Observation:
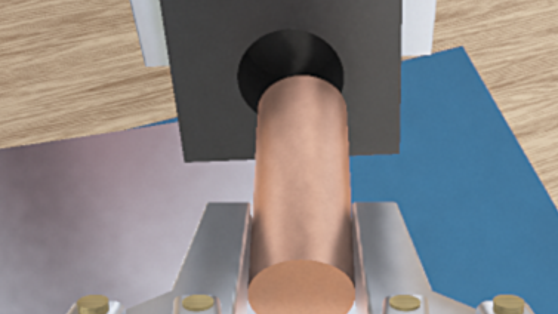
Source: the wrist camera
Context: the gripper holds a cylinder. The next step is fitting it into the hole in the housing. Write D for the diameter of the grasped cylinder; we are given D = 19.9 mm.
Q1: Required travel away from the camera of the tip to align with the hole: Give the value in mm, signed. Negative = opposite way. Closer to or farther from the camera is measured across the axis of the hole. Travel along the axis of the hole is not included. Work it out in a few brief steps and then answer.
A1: Tip at [302, 112], hole at [290, 78]
Gap along the axis ≈ 10.7 mm
Pushed straight in, it lands at [302, 89]
Its miss has a component of 10.1 px farther from the camera
Scale that way ≈ 3.83 px/mm
Offset = 10.1 / 3.83 = 2.6 mm
=> -2.6
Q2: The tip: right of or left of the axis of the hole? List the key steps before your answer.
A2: Tip at [302, 112], hole at [290, 78]
Gap along the axis ≈ 10.7 mm
Pushed straight in, it lands at [302, 89]
Its miss has a component of 11.6 px right
Scale that way ≈ 4.31 px/mm
Offset = 11.6 / 4.31 = 2.7 mm
=> right
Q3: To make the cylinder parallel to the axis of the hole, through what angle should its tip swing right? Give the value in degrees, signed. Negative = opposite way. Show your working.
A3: Tip at [302, 112]
50 mm back along its center line: [301, 279]
If it were straight, that would be at [303, 253]
The difference has a component of 1.2 px left
At about 5.42 px/mm, that's 1.2 / 5.42 = 0.2 mm
Its rear end leans asin(0.2 / 50) = 0° that way
=> 0
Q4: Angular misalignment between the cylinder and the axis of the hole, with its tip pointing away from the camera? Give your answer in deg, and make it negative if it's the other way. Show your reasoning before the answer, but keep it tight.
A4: If it were straight, the cylinder would be seen about 31° from end-on
It's seen about 38° from end-on
Its rear end leans 38 - 31 = 7° farther from the camera, so its tip points closer to the camera
=> -7
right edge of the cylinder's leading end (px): [346, 113]
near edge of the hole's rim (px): [290, 29]
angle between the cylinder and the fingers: 23 deg
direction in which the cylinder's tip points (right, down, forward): [-0.01, -0.72, 0.70]
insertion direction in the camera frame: [-0.02, -0.62, 0.78]
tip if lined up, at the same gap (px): [290, 102]
